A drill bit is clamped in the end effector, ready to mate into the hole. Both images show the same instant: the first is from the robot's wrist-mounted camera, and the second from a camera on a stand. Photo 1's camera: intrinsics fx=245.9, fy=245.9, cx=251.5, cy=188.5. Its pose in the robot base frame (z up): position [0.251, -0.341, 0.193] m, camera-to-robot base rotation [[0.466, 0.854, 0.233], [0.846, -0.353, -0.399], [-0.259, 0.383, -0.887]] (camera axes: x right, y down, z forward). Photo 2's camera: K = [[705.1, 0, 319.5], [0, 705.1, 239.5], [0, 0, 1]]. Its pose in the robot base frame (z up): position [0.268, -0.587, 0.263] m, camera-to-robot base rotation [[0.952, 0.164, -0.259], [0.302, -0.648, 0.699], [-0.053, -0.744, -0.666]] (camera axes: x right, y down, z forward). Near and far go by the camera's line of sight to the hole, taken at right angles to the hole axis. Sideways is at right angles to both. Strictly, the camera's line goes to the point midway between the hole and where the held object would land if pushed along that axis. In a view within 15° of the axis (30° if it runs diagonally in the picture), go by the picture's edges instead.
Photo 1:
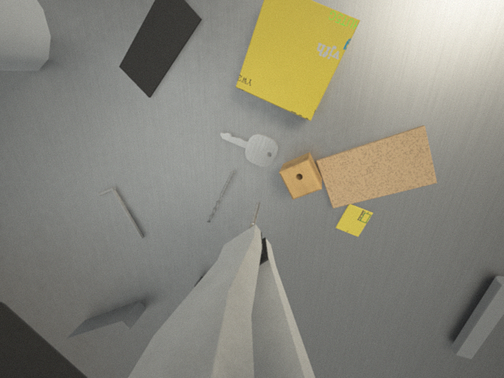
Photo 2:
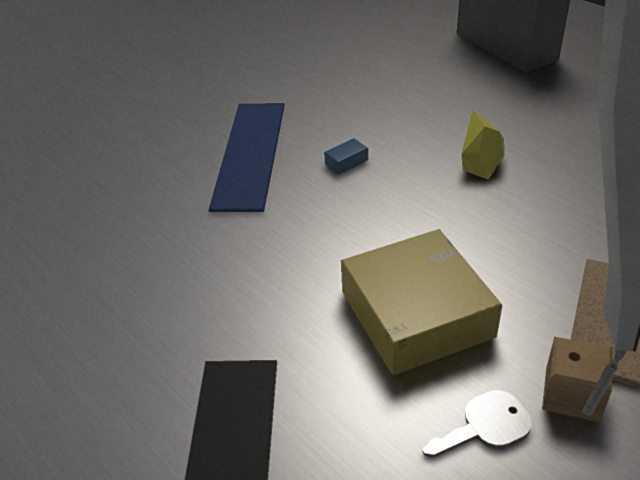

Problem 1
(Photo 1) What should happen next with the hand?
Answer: Tilt the drill bit's back end 7 degrees to the left and 3 degrees toward the viewer, pivoting on its leading end. Move the drill bit 20.0 mm to the right and 28.1 mm toward the viewer. Then guide it straight in.
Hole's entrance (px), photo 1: (299, 176)
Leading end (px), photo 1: (258, 203)
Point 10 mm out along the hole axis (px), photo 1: (298, 181)
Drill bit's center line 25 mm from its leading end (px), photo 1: (252, 223)
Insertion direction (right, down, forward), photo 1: [0.26, -0.38, 0.89]
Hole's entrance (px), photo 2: (574, 356)
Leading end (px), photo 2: (587, 412)
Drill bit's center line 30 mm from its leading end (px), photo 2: (615, 361)
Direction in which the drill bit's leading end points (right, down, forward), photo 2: [-0.07, 0.75, 0.66]
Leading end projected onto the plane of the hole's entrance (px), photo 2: (582, 426)
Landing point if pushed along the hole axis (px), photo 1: (261, 198)
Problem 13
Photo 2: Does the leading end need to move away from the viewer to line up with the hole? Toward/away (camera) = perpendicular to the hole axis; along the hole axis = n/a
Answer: Yes
